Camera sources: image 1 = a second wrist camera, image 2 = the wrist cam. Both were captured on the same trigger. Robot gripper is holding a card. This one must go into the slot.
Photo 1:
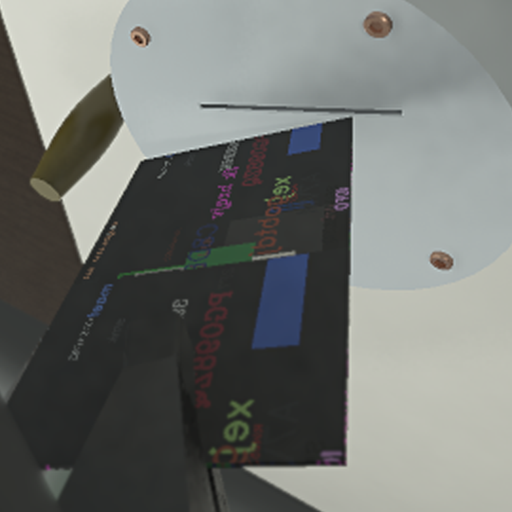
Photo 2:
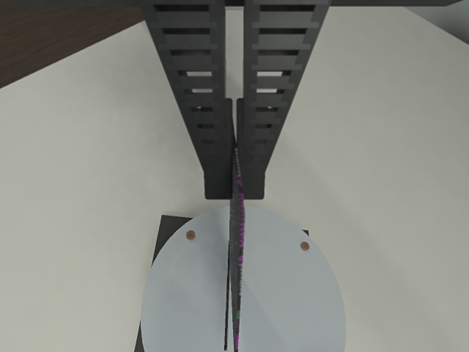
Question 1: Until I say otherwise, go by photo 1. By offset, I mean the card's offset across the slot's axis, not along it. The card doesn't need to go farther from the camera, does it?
No, it doesn't.
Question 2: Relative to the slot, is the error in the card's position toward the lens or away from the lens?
Away from the lens
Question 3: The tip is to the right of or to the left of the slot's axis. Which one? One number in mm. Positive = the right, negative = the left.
-5.9
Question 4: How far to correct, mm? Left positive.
-5.9 mm
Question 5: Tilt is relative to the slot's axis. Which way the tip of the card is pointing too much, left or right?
It points too much to the left.
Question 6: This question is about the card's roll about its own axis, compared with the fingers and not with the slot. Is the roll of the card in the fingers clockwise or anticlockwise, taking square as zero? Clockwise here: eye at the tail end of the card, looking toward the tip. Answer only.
Anticlockwise
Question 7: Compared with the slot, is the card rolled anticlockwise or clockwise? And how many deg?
Anticlockwise, 3 deg
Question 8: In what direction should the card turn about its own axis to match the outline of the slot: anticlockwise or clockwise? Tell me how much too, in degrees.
Clockwise, 3 deg
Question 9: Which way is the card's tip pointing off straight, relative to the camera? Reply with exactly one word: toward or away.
away
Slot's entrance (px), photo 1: (290, 109)
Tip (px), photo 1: (240, 140)
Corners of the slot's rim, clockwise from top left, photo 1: (202, 104), (395, 111), (396, 116), (204, 108)
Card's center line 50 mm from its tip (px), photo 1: (196, 280)
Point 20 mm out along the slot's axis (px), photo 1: (255, 165)
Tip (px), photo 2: (232, 303)
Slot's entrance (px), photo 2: (228, 289)
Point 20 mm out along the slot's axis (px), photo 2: (235, 282)
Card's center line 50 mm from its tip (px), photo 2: (233, 233)
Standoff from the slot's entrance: 11.8 mm
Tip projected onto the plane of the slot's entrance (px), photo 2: (228, 306)
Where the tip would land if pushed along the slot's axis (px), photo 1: (261, 110)
